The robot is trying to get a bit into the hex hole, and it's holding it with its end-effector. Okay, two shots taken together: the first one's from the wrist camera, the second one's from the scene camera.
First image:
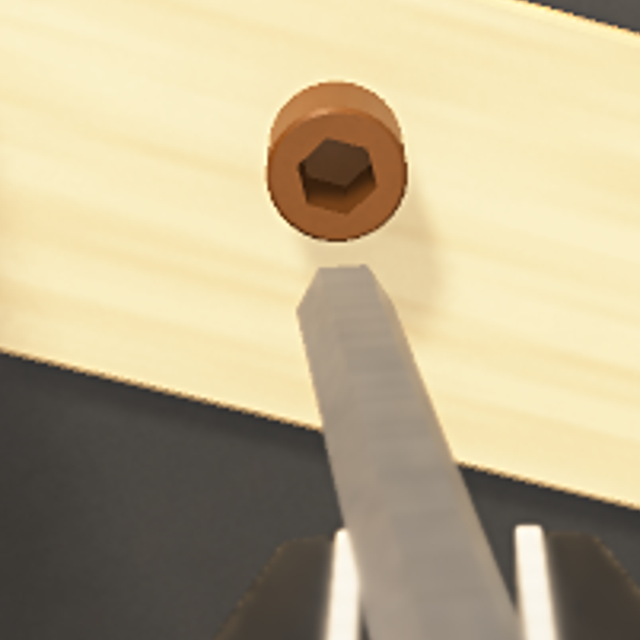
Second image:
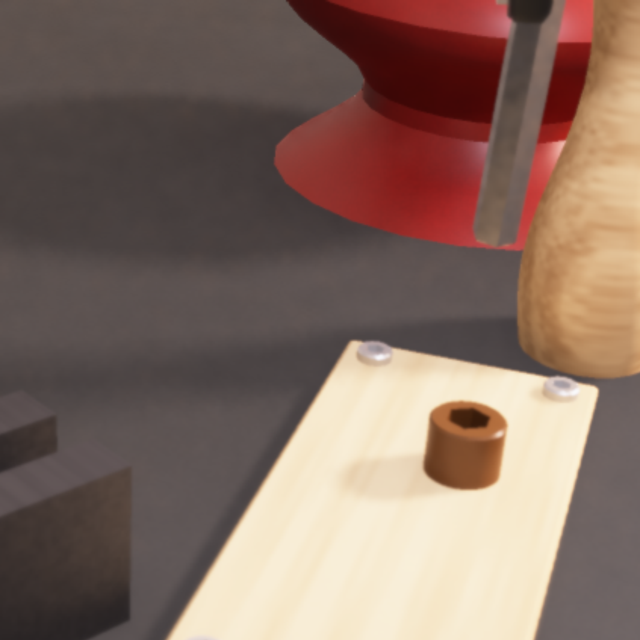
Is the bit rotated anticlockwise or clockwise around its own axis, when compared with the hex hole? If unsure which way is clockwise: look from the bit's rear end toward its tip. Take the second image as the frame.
Anticlockwise
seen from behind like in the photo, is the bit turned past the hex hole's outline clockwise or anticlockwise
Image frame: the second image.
anticlockwise
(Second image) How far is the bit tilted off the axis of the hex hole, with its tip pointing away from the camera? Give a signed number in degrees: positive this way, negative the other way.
+4
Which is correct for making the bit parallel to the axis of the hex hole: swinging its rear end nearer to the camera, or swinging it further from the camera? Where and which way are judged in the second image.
Further
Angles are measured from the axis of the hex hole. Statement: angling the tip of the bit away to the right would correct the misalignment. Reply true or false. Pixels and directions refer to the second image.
true
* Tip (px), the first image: [343, 304]
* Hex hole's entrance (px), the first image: [337, 176]
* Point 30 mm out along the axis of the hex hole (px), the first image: [344, 319]
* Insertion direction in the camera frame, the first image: [-0.07, -0.25, 0.96]
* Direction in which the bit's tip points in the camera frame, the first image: [-0.16, -0.22, 0.96]
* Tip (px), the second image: [493, 237]
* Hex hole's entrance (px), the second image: [468, 418]
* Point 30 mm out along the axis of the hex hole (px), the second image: [496, 219]
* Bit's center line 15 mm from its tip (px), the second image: [514, 132]
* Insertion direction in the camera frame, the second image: [-0.09, 0.86, 0.50]
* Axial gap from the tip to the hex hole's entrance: 27.5 mm
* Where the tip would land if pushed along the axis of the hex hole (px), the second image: [468, 418]
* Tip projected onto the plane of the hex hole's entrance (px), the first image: [337, 176]
